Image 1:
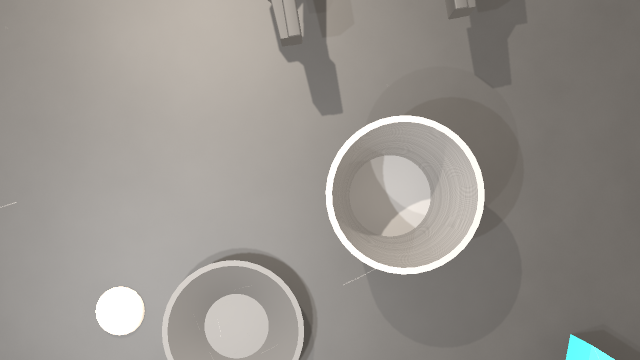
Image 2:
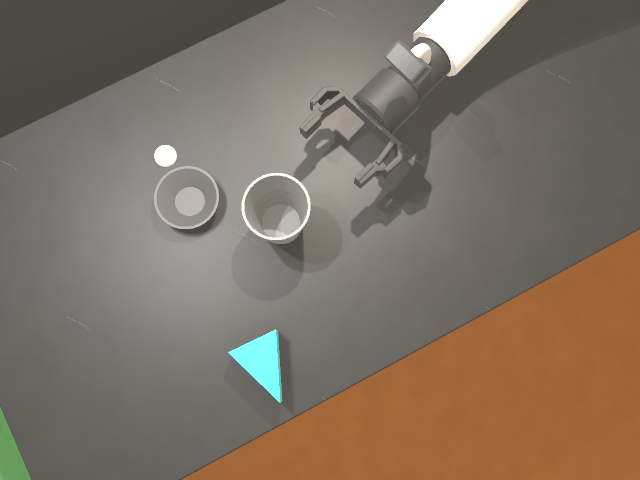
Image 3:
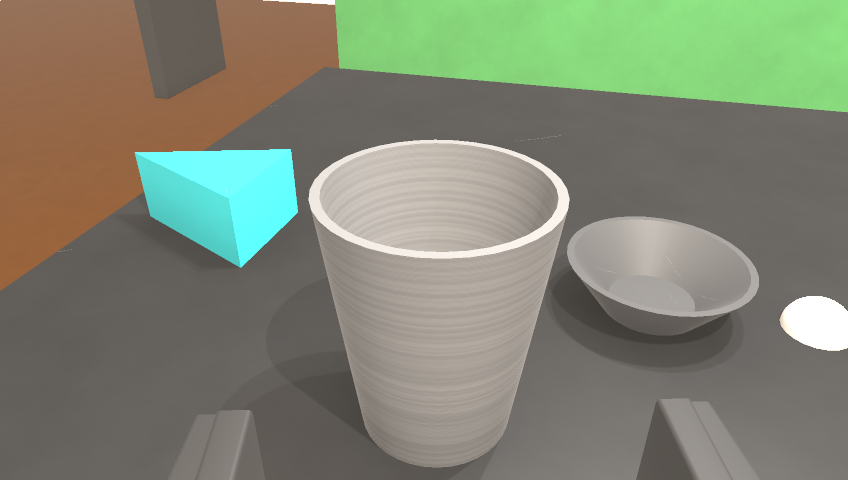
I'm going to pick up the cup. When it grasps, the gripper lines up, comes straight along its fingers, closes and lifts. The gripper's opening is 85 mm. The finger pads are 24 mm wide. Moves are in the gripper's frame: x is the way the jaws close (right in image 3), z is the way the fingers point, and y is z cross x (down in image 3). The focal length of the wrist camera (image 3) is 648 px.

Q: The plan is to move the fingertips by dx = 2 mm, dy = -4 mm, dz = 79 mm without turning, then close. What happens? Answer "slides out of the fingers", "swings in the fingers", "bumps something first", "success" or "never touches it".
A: success
